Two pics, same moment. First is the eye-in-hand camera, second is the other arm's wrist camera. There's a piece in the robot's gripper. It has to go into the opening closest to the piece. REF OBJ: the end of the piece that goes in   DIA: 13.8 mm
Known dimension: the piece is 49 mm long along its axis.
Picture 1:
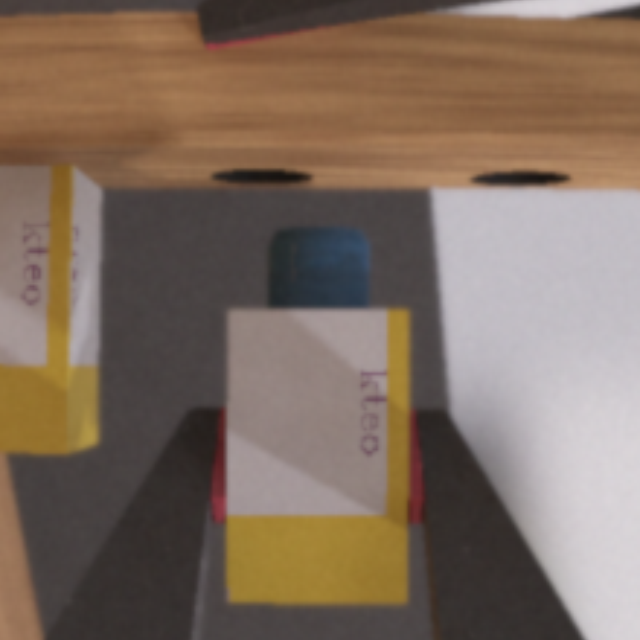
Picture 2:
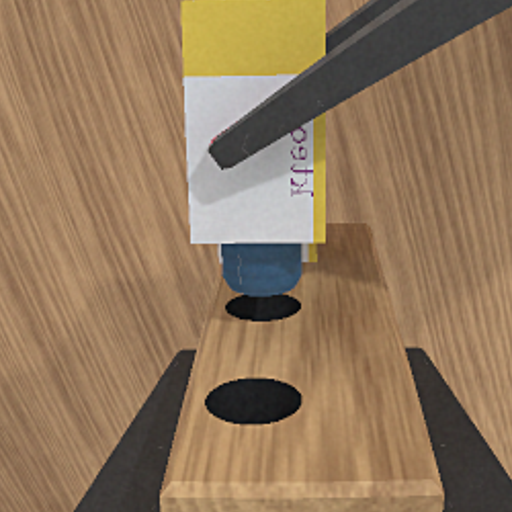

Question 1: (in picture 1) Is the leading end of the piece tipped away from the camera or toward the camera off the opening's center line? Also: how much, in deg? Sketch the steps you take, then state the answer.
If it were straight, the piece would be seen about 83° from end-on
It's seen about 83° from end-on
Its tail end leans 83 - 83 = 0°
Answer: 0 degrees
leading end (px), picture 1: [319, 231]
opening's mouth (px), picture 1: [261, 177]
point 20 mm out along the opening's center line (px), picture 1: [260, 322]
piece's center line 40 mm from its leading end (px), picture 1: [317, 525]
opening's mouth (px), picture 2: [263, 306]
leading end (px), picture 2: [262, 283]
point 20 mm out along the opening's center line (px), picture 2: [260, 202]
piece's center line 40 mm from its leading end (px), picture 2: [257, 50]
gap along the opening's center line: 7.6 mm
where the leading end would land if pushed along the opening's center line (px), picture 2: [263, 323]
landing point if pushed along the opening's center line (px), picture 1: [319, 176]
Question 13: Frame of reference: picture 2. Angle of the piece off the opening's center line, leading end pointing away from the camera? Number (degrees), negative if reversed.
0
